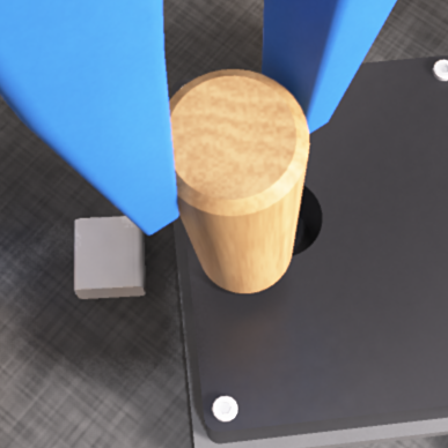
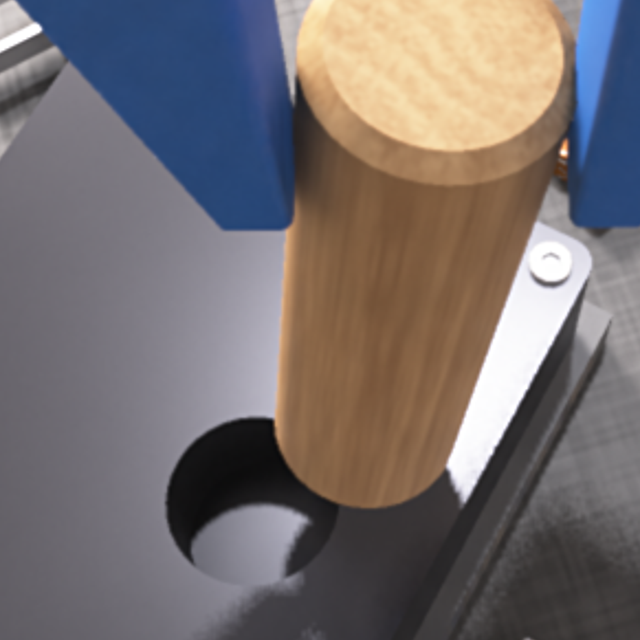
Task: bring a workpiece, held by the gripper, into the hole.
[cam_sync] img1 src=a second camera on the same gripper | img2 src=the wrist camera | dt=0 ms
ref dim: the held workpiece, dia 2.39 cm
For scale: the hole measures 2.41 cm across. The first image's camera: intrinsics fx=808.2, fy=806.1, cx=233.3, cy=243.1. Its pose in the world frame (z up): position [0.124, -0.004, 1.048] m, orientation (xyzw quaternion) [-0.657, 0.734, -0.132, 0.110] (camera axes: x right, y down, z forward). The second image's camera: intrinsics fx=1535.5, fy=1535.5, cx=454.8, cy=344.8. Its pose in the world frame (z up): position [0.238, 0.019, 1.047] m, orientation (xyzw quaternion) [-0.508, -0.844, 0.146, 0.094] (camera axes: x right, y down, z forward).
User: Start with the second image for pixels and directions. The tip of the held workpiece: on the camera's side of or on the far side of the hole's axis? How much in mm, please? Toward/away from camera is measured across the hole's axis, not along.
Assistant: far side, 1 mm
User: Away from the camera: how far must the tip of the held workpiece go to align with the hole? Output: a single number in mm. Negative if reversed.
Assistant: -1
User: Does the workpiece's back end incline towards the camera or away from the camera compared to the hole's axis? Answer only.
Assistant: away
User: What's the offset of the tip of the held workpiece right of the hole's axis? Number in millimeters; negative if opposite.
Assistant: 17
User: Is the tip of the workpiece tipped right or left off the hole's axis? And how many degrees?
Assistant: left, 8°
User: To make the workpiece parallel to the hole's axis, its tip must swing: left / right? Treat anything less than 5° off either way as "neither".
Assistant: right
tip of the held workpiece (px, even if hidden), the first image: [245, 248]
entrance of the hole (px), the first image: [279, 216]
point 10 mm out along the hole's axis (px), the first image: [281, 202]
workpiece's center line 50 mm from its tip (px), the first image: [238, 196]
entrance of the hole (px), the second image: [252, 499]
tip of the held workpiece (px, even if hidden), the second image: [366, 426]
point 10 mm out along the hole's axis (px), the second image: [244, 481]
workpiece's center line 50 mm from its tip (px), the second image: [403, 245]
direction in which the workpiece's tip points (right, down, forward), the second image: [-0.13, 0.42, 0.90]
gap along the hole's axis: 14 mm
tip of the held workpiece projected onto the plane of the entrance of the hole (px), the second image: [370, 456]
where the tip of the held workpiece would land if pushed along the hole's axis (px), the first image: [243, 265]
